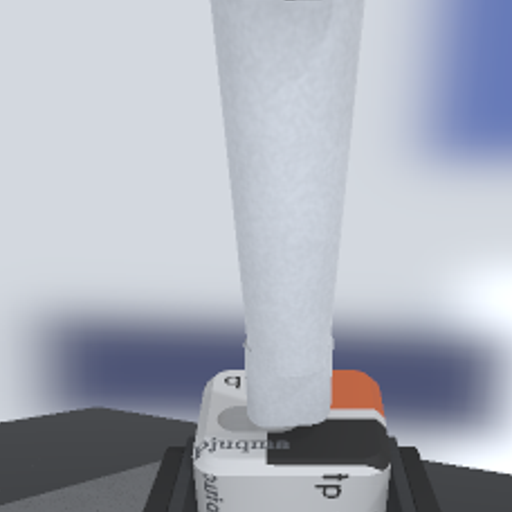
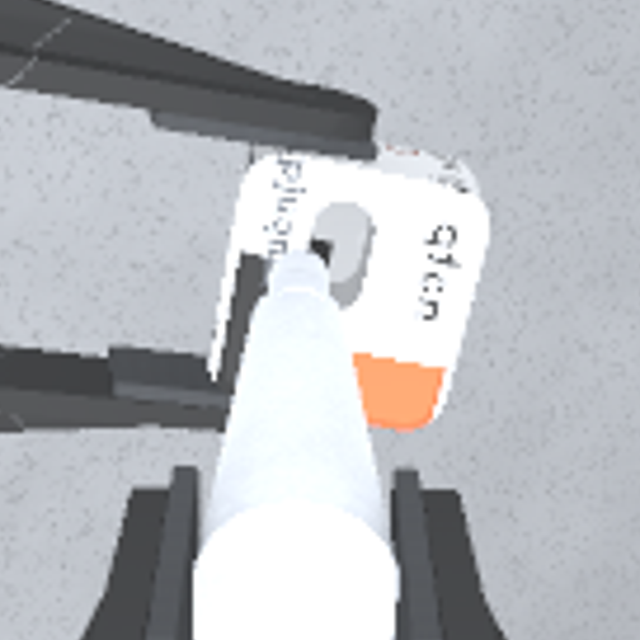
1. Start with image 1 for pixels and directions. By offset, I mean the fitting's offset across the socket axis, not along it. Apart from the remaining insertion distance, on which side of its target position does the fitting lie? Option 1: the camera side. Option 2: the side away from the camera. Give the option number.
1

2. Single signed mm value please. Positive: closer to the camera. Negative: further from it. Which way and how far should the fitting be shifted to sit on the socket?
-4.2

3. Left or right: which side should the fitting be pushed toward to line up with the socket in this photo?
left

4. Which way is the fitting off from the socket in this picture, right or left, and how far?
Right, 5.0 mm

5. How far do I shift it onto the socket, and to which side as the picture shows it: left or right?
5.0 mm to the left

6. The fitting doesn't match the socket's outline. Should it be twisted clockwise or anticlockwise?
clockwise

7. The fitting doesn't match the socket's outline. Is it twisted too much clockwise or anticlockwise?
anticlockwise
